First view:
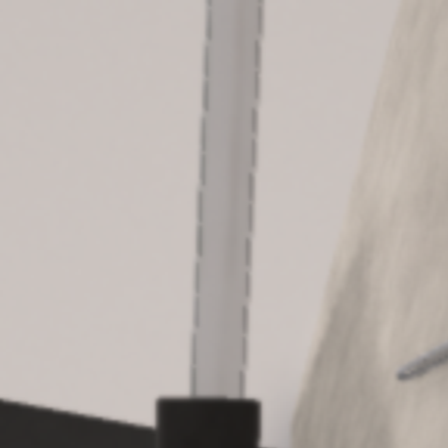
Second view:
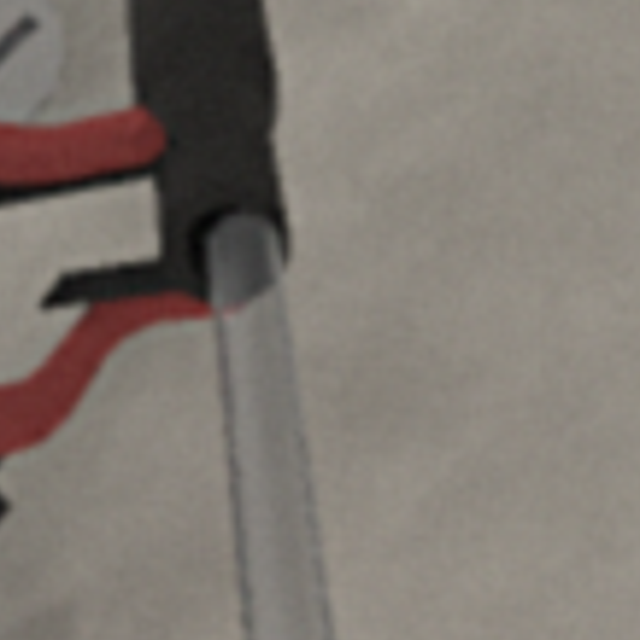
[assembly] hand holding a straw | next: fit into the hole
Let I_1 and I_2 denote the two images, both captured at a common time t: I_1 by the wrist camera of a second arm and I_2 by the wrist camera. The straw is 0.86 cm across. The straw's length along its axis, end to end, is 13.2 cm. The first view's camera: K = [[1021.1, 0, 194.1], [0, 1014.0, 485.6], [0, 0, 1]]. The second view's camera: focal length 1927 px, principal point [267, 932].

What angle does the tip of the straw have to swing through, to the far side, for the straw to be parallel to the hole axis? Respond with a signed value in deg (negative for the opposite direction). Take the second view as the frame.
1.3
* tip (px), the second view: [243, 247]
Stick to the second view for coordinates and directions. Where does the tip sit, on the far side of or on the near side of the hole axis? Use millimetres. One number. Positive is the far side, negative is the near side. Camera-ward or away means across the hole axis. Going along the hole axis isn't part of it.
0
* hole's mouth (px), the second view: [225, 246]
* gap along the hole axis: 0 mm
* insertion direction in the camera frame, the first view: [-0.03, 1.00, 0.06]
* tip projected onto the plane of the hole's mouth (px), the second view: [243, 246]
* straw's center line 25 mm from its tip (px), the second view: [256, 355]
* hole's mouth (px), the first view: [208, 398]
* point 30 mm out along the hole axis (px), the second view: [241, 371]
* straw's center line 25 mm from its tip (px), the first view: [224, 233]
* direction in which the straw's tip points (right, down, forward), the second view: [-0.07, -0.73, 0.68]
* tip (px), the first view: [217, 397]
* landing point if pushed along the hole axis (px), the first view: [217, 399]
